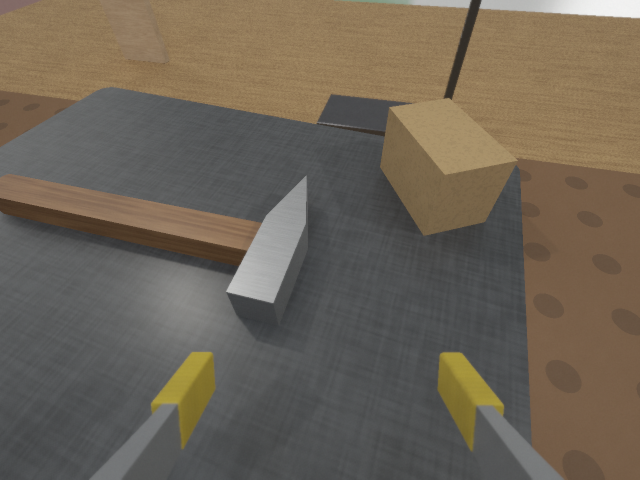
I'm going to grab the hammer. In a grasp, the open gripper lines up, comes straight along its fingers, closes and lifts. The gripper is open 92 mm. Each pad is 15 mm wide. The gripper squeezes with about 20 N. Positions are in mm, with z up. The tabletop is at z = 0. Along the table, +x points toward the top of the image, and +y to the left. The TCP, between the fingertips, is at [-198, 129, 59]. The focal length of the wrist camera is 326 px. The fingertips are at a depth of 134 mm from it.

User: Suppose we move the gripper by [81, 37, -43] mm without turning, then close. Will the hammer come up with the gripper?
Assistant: Yes

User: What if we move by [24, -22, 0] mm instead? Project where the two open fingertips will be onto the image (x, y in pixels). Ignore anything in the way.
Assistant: [273, 318] and [475, 318]

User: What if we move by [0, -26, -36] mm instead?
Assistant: [285, 395] and [471, 396]

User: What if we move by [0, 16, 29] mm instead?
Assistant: [148, 343] and [414, 344]

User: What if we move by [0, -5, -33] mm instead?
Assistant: [241, 393] and [430, 394]

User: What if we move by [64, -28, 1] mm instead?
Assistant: [290, 248] and [463, 248]

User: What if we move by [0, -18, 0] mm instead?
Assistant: [258, 371] and [482, 371]

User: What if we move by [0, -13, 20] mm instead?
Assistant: [236, 352] and [489, 353]
